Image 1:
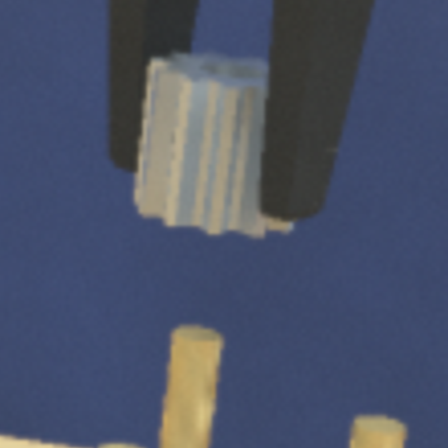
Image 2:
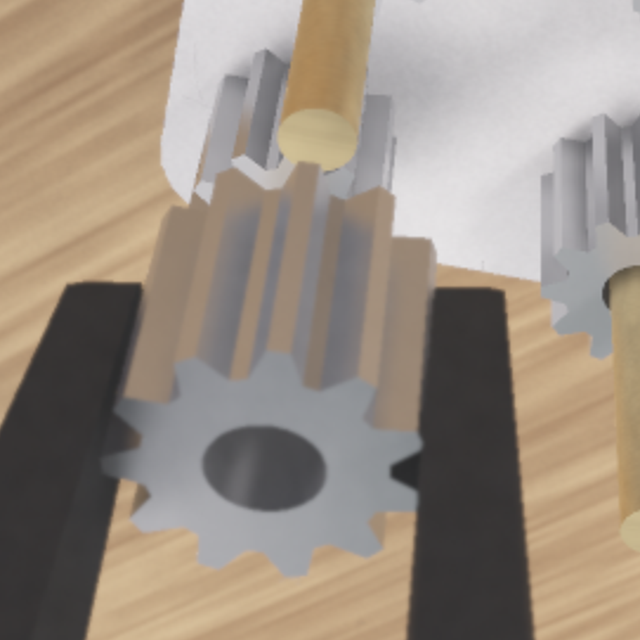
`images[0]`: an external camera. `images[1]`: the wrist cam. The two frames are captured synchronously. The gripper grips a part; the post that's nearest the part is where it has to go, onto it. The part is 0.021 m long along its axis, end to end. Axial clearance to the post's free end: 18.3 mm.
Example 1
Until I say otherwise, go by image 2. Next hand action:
It's lined up and straight, so push it straight on.
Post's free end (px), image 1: [198, 334]
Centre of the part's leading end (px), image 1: [215, 213]
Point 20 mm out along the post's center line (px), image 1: [214, 202]
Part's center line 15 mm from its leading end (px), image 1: [227, 112]
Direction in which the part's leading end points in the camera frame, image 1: [-0.10, 0.91, 0.41]
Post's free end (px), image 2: [317, 140]
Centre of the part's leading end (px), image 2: [295, 274]
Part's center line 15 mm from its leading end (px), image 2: [274, 407]
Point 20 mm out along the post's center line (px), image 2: [293, 291]
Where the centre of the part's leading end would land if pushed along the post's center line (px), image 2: [317, 136]
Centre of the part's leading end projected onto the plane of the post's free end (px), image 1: [200, 333]
